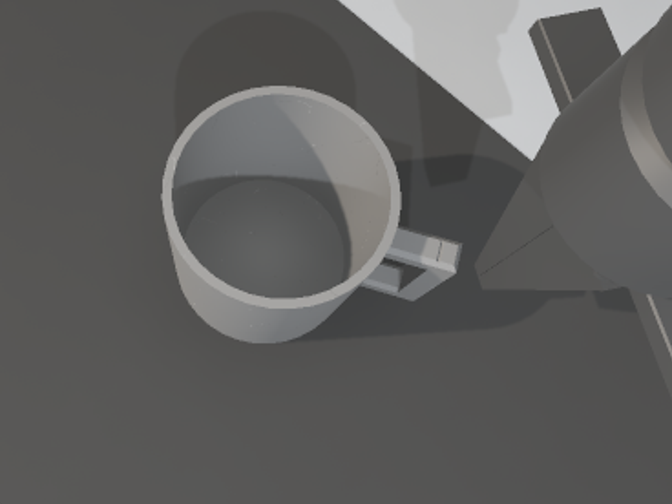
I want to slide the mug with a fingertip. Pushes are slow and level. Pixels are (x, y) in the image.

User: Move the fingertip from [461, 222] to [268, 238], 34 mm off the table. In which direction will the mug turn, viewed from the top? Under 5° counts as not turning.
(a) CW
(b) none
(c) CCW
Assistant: b
